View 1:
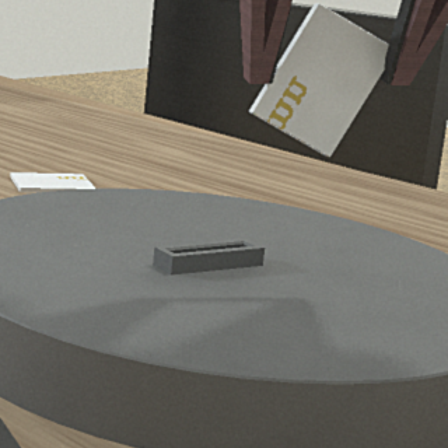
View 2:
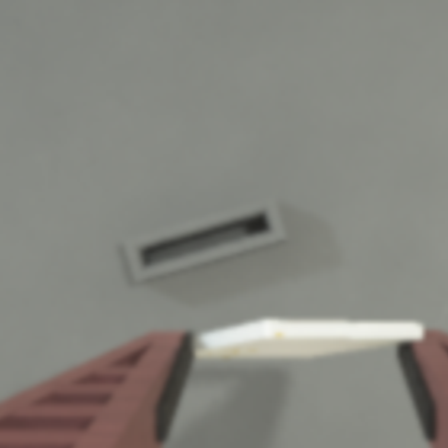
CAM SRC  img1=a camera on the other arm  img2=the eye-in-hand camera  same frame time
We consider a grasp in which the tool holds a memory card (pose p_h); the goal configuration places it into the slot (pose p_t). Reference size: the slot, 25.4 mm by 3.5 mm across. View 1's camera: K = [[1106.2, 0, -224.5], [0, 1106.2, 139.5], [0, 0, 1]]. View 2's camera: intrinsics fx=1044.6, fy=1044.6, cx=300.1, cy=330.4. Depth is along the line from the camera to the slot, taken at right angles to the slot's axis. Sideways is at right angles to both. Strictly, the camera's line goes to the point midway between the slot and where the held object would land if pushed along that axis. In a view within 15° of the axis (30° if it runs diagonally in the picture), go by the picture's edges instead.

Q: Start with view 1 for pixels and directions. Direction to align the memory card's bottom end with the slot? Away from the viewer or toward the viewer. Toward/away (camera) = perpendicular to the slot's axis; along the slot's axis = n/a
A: away

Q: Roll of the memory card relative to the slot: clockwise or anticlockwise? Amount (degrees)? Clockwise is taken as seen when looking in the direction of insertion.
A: 16° clockwise

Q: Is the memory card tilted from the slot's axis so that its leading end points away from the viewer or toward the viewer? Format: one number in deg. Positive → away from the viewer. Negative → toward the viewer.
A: -18

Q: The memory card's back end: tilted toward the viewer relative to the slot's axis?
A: no

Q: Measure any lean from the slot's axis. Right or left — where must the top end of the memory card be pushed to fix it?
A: It must be pushed to the left.

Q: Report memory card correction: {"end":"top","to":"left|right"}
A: {"end":"top","to":"left"}

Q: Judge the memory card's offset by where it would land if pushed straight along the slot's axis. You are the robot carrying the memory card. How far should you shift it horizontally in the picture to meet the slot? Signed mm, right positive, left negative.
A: -16.5 mm
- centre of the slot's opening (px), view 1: (209, 247)
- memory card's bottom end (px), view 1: (289, 134)
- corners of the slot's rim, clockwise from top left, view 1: (167, 248), (243, 241), (251, 245), (175, 252)
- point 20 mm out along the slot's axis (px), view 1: (217, 179)
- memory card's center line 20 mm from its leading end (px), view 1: (330, 67)
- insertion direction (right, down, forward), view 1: [-0.01, 0.97, 0.23]
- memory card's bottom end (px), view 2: (241, 349)
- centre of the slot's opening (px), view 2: (204, 239)
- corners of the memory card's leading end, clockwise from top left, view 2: (170, 342), (308, 343), (308, 356), (170, 356)
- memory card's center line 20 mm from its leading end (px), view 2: (303, 338)
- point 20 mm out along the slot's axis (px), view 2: (194, 230)
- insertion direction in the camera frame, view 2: [0.00, -0.01, 1.00]
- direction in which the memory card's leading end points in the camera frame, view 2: [-0.48, 0.10, 0.87]
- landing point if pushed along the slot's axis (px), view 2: (251, 343)
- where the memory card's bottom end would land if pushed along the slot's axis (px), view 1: (272, 272)

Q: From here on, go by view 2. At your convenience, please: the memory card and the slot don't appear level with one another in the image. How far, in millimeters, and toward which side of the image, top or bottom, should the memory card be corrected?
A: Toward the top, 20.1 mm
